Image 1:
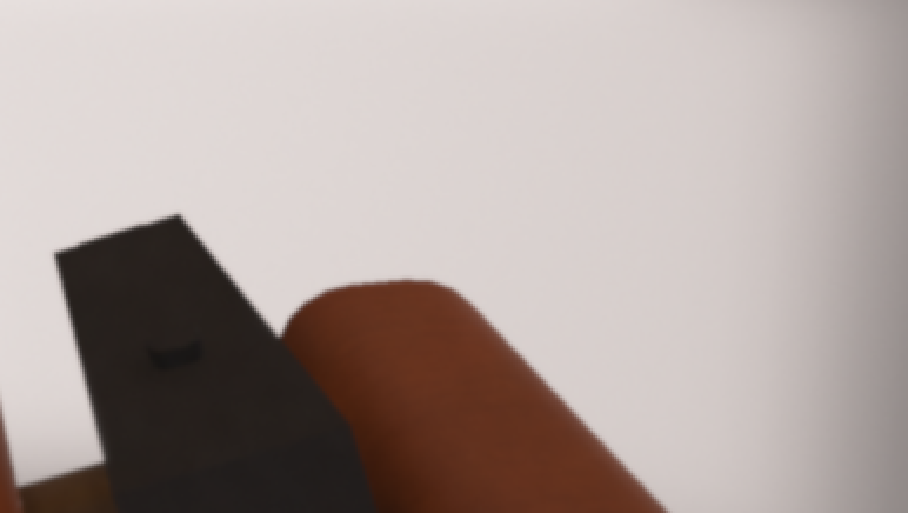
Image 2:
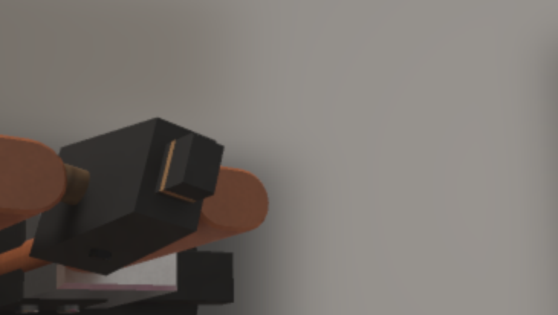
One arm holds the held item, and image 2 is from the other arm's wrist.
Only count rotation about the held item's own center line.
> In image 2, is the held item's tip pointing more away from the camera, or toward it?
Toward

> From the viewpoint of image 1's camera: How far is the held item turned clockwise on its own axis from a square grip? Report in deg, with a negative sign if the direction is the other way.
-13
